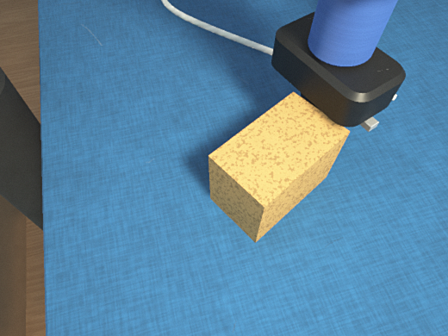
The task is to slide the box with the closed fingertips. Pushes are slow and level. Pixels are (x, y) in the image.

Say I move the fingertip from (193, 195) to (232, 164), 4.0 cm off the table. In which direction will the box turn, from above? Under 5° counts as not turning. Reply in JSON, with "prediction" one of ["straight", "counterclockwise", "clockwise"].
{"prediction": "clockwise"}
